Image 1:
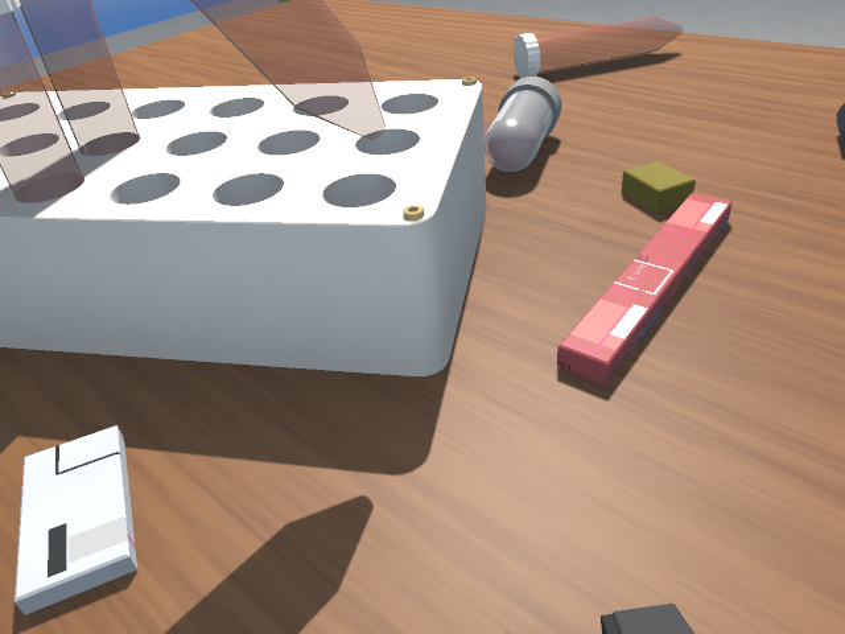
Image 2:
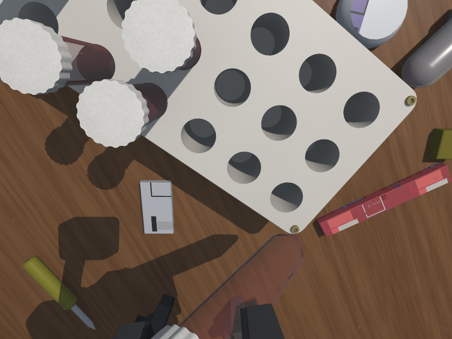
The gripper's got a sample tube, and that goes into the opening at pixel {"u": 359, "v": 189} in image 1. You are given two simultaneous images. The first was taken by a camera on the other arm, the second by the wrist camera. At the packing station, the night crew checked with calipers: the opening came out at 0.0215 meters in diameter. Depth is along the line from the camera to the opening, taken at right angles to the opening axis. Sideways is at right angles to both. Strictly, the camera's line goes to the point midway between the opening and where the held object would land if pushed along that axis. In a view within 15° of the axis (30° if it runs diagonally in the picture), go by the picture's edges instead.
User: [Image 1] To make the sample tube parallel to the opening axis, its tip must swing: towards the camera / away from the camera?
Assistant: Towards
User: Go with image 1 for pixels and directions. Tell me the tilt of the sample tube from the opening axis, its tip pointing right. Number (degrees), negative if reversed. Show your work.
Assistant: Tip at (377, 132)
30 mm back along its center line: (292, 38)
If it were straight, that would be at (360, 3)
The difference has a component of 72.2 px left
At about 4.46 px/mm, that's 72.2 / 4.46 = 16.2 mm
Its tail end leans asin(16.2 / 30) = 33° that way, so its tip points right
Answer: 33
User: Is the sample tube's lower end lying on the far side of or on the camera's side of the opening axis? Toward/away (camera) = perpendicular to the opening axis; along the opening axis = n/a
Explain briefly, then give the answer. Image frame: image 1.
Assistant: Image 1: tip at (377, 132), opening at (359, 189)
Image 2: tip at (295, 238), opening at (286, 197)
Let g be the gap along the axis, d the offset away from image 1's camera, and s the offset to the right in image 1
s ≈ 7.1 mm
In image 1 it looks 13.3 mm out along the axis: 0.9 g + 0.43 d - 0.01 s = 13.3
In image 2 it looks 24.4 mm out along the axis: 0.45 g - 0.62 d + 0.64 s = 24.4
Solving: g = 22.4 mm, d = -15.8 mm
Answer: Camera's side
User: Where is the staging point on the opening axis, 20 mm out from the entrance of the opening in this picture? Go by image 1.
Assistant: (348, 122)
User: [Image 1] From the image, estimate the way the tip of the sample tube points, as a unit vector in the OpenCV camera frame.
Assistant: [0.60, 0.54, 0.59]
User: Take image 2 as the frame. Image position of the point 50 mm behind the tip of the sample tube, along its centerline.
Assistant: (259, 280)
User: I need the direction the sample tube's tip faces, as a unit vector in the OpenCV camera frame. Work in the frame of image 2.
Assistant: [0.53, -0.18, 0.83]
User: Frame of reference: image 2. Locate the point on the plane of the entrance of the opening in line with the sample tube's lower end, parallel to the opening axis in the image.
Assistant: (287, 221)
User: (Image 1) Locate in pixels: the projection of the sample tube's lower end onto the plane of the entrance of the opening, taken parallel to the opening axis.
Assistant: (388, 211)
